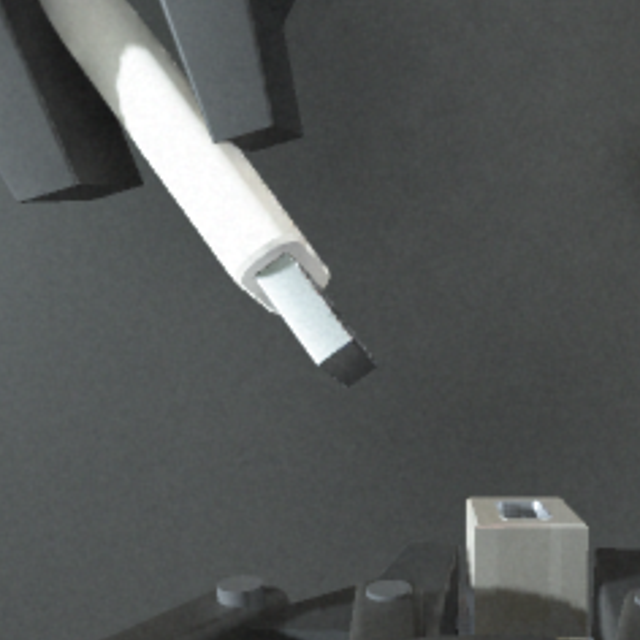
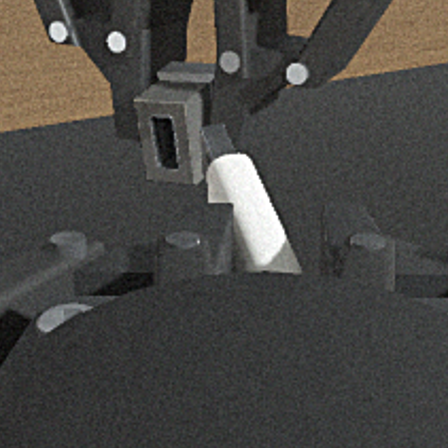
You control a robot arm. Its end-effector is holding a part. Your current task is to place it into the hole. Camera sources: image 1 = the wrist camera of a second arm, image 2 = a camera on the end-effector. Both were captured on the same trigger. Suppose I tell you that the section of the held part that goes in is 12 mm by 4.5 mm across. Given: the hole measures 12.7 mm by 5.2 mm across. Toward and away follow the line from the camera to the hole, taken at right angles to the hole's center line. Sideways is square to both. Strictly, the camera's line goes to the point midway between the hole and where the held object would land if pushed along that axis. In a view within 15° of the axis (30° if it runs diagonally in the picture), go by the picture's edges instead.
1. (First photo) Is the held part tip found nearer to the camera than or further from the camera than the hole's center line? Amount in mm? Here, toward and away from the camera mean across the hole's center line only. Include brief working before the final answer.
The first photo: tip at (350,366), hole at (522,509)
The second photo: tip at (212,148), hole at (164,143)
Let g be the gap along the axis, d the offset away from the first photo's camera, and s the offset to the right in the first photo
s ≈ -19.4 mm
In the first photo it looks 15.3 mm out along the axis: 0.99 g + 0.16 d + 0.01 s = 15.3
In the second photo it looks 6.8 mm across the axis (down is positive): 0.75 d - 0.67 s = 6.8
Solving: g = 17.0 mm, d = -8.3 mm
So: Nearer, 8.3 mm
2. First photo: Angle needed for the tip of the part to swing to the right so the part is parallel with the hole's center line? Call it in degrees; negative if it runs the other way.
-35
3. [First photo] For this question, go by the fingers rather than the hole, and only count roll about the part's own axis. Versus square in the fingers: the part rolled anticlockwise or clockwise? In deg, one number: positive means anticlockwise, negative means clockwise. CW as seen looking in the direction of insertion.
-2
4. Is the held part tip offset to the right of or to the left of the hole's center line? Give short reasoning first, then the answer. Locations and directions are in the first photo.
Tip at (350,366), hole at (522,509)
Gap along the axis ≈ 17.1 mm
Pushed straight in, it lands at (352,522)
Its miss has a component of 169.4 px to the left
Scale that way ≈ 8.72 px/mm
Offset = 169.4 / 8.72 = 19.4 mm
So: Left
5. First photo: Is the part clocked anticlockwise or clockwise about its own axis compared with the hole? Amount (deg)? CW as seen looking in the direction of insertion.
Clockwise, 6°
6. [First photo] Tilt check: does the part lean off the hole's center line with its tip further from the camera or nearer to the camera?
Nearer
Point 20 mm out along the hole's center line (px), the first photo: (523,342)
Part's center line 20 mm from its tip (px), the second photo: (241,219)
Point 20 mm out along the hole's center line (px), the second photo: (120,182)
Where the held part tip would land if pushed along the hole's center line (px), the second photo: (243,116)
